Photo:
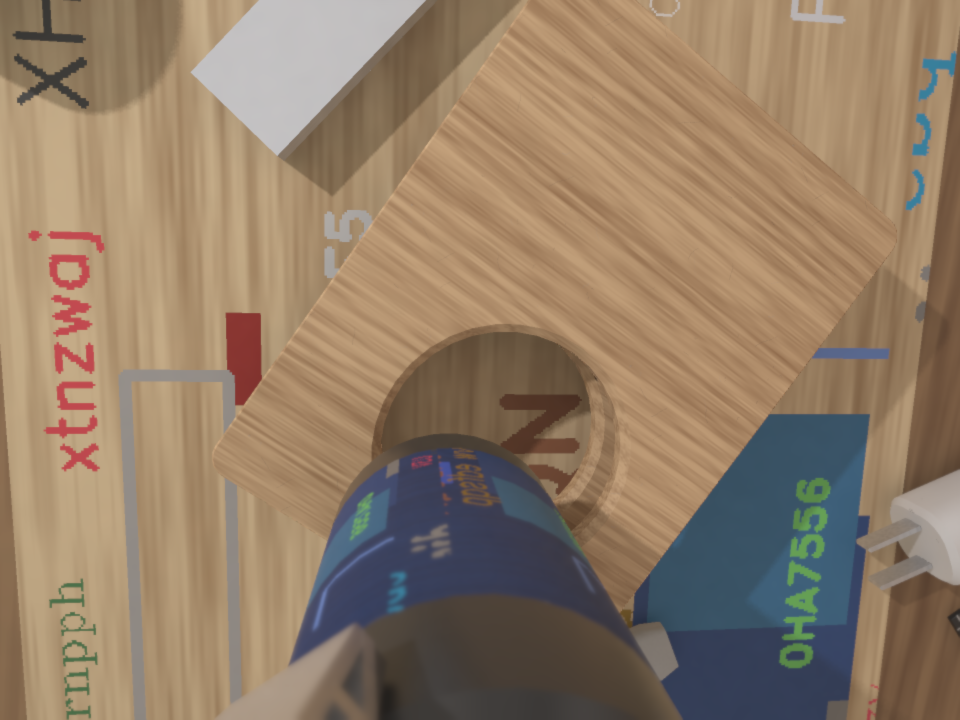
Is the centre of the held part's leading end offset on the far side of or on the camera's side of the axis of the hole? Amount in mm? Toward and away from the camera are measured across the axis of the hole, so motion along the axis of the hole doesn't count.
9.6 mm to the far side

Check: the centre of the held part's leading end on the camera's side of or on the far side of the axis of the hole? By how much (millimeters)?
9.6 mm to the far side

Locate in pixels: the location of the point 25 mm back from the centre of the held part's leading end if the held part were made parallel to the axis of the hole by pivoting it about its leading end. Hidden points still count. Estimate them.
(457, 595)

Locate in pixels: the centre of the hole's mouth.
(503, 454)

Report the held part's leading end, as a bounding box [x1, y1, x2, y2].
[342, 440, 547, 639]

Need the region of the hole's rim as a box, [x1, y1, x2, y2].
[380, 333, 622, 569]

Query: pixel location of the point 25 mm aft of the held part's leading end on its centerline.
(451, 589)

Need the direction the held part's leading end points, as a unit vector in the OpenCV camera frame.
[-0.09, -0.12, 0.99]

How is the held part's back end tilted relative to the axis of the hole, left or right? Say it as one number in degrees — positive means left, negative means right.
1.5

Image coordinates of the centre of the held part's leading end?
(446, 541)

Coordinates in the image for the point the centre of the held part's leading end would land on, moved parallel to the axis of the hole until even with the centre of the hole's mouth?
(441, 520)
